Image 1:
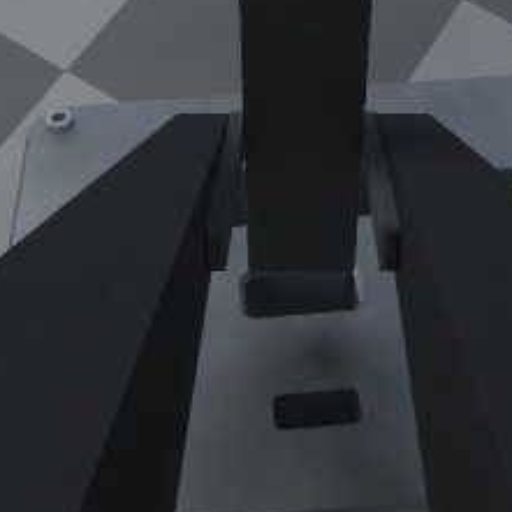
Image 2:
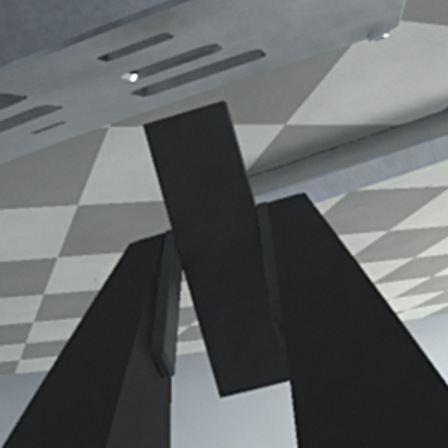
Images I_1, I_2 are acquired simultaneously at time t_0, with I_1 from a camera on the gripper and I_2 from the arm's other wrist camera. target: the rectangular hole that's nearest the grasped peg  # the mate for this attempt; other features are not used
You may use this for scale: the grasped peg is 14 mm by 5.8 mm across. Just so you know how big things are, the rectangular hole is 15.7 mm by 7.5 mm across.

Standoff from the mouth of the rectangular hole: 9 mm
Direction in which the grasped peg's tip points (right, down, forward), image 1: [-0.01, 0.76, 0.65]
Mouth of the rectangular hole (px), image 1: (301, 289)

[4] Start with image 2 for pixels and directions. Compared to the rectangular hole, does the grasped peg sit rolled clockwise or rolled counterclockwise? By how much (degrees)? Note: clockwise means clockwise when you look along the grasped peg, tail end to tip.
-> Clockwise, 6°
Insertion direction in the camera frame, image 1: [0.01, 0.78, 0.63]
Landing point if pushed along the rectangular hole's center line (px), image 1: (302, 301)
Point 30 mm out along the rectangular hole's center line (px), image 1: (298, 126)

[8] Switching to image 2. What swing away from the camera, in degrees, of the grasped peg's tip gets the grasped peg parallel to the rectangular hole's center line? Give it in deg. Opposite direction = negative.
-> -1
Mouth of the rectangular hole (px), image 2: (172, 62)
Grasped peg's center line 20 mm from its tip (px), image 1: (303, 144)
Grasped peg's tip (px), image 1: (301, 255)
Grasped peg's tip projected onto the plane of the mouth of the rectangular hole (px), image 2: (169, 60)
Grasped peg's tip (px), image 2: (185, 114)

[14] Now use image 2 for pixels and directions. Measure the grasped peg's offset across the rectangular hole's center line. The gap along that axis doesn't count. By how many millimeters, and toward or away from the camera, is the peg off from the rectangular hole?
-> 2 mm toward the camera.

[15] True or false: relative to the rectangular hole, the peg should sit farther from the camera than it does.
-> True
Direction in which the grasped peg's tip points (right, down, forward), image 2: [-0.27, -0.96, -0.01]

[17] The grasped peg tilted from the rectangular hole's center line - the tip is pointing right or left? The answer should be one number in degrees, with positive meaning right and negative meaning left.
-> 1
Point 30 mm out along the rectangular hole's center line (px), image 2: (224, 232)
